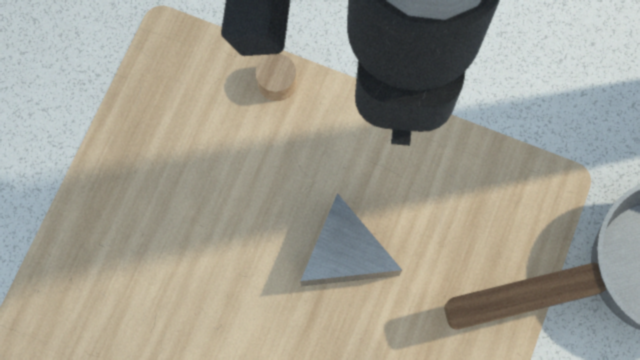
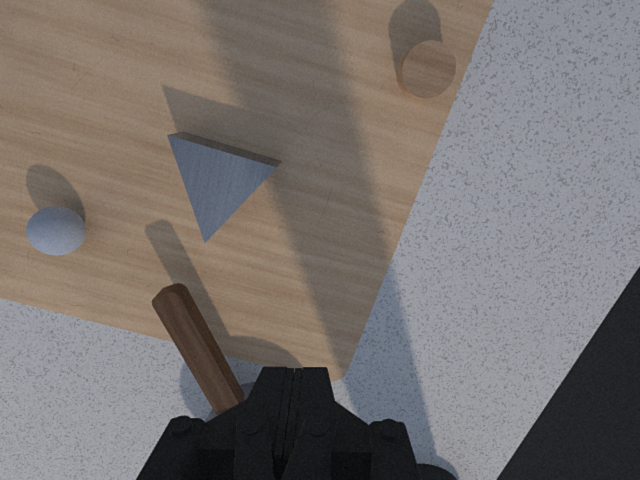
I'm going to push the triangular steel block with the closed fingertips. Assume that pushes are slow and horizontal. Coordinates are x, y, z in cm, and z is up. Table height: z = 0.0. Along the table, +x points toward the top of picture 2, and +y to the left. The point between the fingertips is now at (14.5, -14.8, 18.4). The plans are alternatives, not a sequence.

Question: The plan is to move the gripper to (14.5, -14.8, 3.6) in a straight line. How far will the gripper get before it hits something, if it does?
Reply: All the way

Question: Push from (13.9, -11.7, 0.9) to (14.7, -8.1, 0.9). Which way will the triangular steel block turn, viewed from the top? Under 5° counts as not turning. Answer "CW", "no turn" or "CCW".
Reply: CW

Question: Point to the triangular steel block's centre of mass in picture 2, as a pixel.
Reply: (221, 179)

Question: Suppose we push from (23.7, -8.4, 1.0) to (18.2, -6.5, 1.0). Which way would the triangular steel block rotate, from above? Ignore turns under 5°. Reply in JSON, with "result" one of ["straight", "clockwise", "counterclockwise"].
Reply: {"result": "counterclockwise"}

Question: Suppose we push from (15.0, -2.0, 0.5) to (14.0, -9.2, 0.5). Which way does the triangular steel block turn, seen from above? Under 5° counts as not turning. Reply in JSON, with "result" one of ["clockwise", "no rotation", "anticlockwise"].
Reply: {"result": "anticlockwise"}

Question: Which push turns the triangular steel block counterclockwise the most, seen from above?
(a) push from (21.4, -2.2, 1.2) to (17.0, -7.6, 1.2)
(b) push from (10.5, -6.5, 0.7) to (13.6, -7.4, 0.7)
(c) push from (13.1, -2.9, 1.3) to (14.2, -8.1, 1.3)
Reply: (c)
